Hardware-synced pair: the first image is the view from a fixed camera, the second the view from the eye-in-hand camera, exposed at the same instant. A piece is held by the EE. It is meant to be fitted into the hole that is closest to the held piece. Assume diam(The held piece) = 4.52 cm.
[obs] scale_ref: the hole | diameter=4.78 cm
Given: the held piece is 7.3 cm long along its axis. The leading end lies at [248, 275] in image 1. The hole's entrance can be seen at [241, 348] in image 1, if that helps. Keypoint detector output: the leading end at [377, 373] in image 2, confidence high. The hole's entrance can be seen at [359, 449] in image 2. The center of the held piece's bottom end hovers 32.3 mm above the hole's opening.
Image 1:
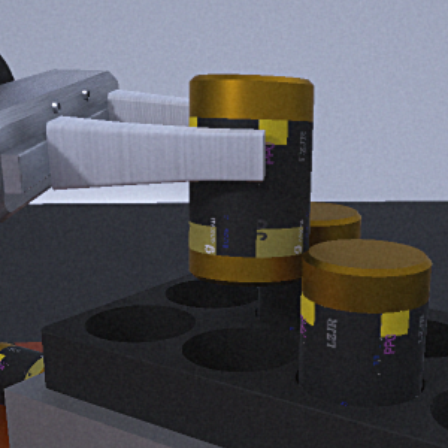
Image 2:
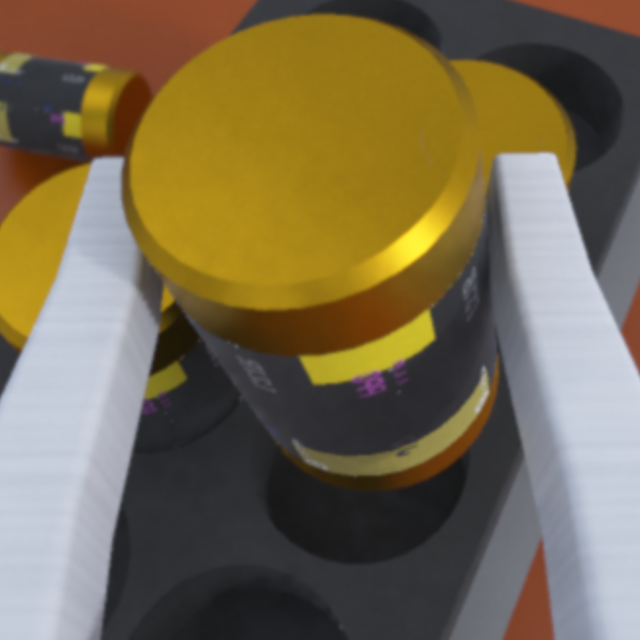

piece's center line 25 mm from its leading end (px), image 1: [249, 210]
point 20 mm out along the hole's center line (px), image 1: [241, 301]
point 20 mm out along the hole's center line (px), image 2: [352, 415]
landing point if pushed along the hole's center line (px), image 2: [385, 433]
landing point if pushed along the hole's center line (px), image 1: [247, 354]

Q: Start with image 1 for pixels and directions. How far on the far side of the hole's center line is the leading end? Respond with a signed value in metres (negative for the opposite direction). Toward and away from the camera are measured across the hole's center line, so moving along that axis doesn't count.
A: -0.0061

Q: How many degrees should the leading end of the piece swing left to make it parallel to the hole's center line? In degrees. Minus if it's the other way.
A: -1

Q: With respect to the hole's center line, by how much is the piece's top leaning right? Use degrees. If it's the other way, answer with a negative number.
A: +1

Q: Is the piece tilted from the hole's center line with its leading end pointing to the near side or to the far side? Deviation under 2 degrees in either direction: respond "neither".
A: near side

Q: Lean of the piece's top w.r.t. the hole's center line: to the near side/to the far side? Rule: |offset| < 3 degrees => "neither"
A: far side

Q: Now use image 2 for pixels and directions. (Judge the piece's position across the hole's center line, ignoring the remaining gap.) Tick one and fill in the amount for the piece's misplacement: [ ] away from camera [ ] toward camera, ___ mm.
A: Away from camera, 2.4 mm

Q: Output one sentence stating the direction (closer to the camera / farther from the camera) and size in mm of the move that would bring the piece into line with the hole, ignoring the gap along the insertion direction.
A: Move it 2.4 mm closer to the camera.
